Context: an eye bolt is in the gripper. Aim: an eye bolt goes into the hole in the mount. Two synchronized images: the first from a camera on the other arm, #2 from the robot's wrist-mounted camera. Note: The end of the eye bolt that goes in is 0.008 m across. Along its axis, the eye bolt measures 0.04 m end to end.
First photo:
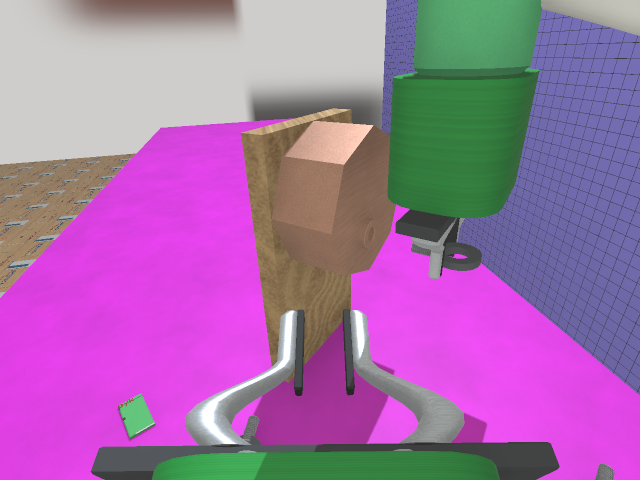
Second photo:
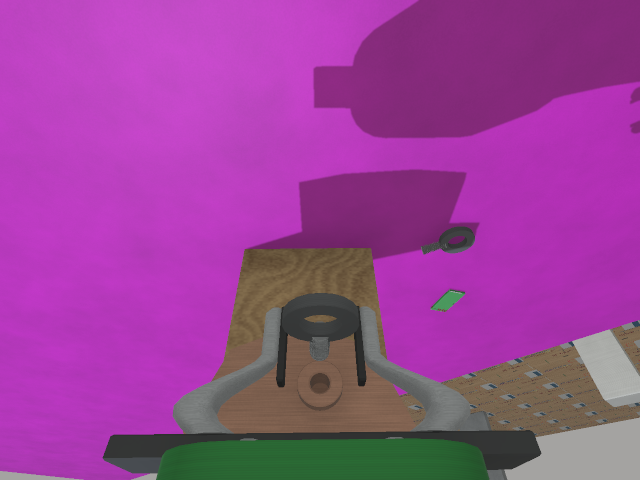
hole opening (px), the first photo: x=371, y=234
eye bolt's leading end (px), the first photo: x=413, y=246
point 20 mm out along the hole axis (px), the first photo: x=400, y=241
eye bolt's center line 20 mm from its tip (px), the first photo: x=445, y=253
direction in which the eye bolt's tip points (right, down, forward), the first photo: [-0.83, -0.20, 0.52]
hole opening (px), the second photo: x=319, y=382
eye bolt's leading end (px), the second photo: x=319, y=351
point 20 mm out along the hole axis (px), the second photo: x=319, y=364
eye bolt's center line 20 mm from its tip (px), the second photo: x=320, y=328
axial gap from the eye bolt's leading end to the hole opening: 28 mm
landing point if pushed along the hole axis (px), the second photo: x=320, y=379
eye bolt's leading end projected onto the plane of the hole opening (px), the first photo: x=371, y=236
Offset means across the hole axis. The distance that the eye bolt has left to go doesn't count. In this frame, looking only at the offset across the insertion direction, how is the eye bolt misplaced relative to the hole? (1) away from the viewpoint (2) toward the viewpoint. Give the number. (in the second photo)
1
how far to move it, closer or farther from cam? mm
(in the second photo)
closer, 1 mm
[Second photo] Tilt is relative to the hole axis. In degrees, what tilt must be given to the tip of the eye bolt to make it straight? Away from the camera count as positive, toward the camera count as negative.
-2°
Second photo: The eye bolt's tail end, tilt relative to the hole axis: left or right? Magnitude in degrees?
1° right
